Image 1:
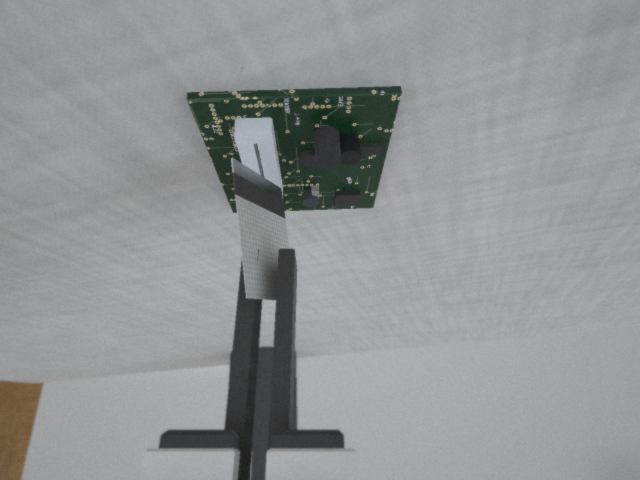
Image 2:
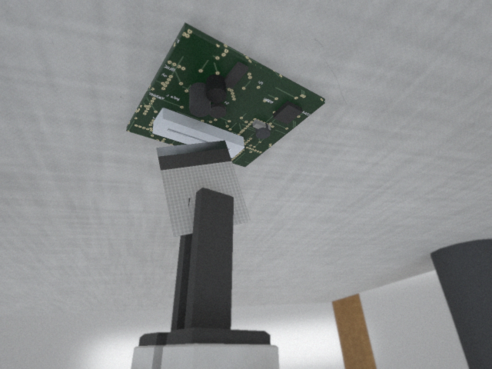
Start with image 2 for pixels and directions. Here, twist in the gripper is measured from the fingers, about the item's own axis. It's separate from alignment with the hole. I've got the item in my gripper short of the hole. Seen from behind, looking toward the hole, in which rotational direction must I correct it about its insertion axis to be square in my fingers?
Clockwise

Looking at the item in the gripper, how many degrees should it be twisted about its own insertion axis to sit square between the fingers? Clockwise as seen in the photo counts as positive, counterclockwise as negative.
22°

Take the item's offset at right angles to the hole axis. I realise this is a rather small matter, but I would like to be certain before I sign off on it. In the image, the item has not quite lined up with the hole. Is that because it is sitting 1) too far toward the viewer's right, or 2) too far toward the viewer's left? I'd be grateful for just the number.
2

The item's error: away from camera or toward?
Toward the camera.

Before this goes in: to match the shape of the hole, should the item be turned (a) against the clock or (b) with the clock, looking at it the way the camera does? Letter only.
b

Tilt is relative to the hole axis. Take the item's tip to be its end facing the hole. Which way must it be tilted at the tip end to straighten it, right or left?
right

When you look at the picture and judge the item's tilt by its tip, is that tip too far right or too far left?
The tip is too far left.
